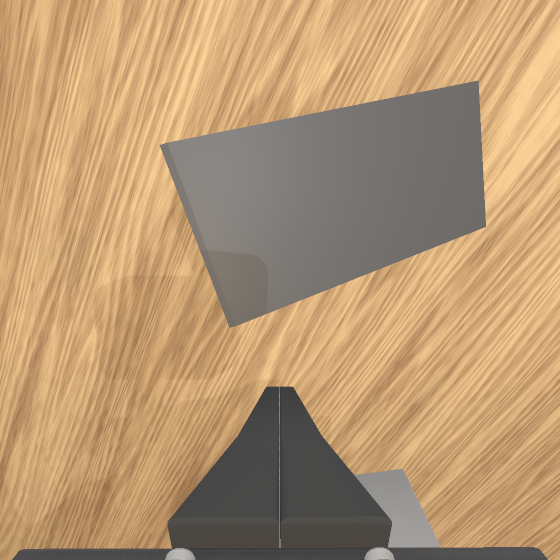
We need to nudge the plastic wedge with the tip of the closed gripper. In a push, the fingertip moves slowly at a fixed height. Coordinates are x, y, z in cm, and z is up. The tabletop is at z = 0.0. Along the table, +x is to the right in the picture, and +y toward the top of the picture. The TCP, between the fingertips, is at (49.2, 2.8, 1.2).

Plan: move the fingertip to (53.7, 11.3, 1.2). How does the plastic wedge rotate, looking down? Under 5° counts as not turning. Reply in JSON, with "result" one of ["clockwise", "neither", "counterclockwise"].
{"result": "counterclockwise"}
